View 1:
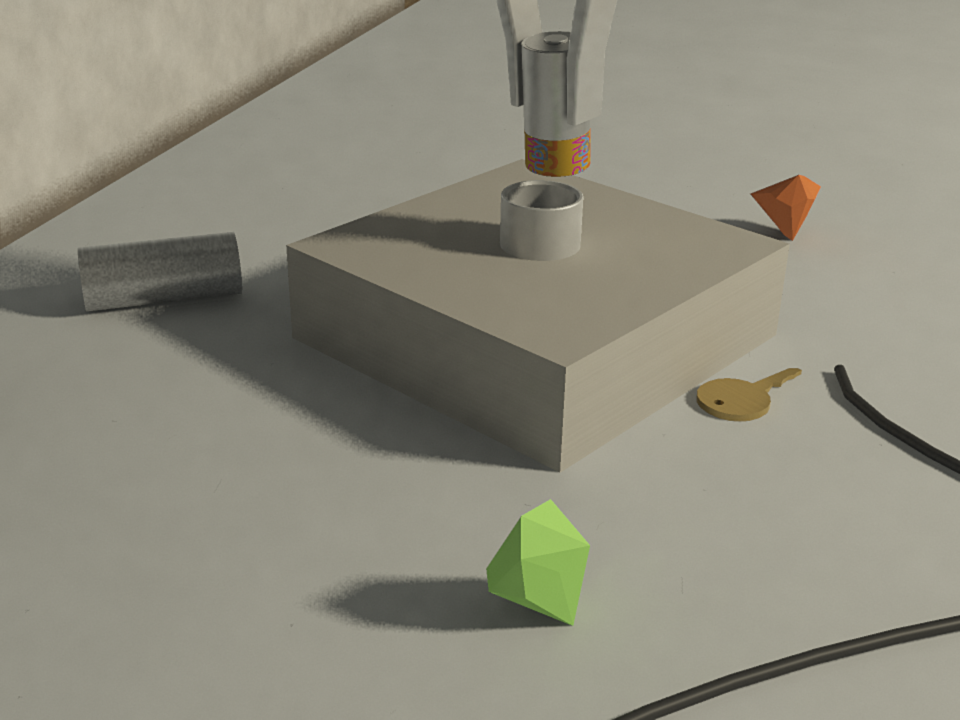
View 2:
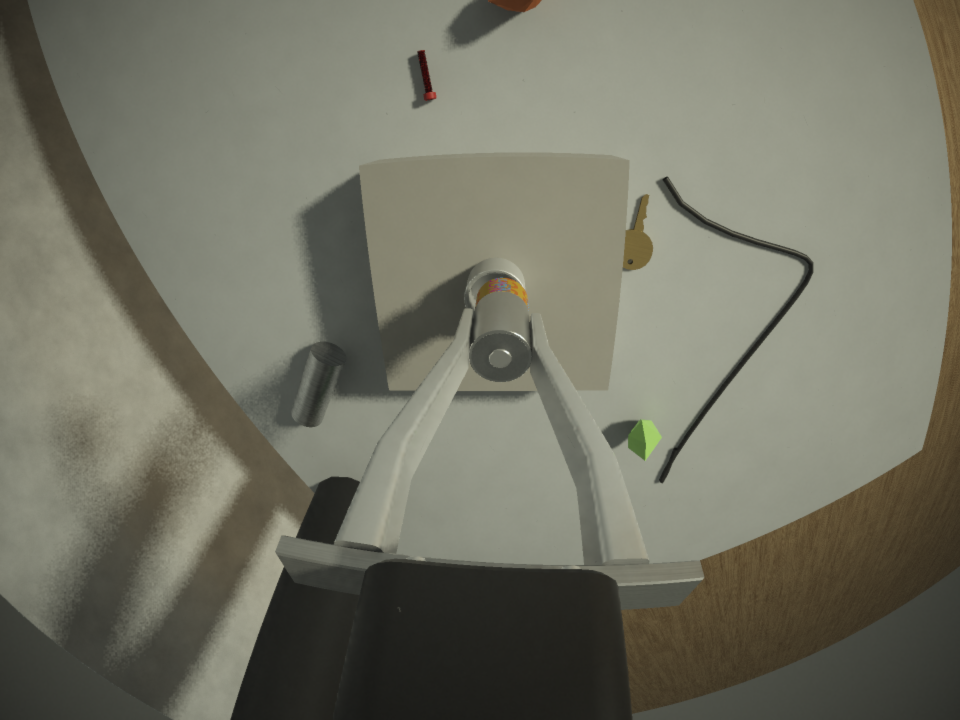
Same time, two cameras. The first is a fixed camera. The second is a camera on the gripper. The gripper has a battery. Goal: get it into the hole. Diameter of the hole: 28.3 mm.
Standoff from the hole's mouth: 12.6 mm
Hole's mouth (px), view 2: (495, 299)
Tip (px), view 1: (557, 164)
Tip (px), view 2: (502, 300)
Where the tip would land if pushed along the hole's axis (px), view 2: (502, 291)
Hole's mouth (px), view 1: (542, 194)
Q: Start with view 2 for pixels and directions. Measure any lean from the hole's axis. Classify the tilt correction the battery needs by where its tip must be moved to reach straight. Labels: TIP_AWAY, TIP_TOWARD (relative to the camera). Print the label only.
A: TIP_AWAY
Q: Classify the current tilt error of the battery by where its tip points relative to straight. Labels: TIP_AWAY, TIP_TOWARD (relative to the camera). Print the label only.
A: TIP_TOWARD
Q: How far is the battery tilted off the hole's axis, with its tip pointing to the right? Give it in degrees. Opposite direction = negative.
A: 0.0
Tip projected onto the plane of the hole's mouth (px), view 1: (556, 194)
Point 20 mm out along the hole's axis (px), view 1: (544, 146)
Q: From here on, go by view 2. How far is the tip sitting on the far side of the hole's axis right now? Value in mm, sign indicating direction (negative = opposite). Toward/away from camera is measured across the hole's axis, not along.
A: -4.5
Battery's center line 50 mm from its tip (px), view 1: (555, 41)
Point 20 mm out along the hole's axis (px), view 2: (494, 314)
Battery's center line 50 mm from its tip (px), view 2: (500, 357)
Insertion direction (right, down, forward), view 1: [-0.01, 0.88, 0.48]
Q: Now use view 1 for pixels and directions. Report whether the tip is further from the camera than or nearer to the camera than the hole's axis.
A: Further
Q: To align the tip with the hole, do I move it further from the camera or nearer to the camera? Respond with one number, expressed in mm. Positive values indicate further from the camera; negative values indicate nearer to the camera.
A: -0.9
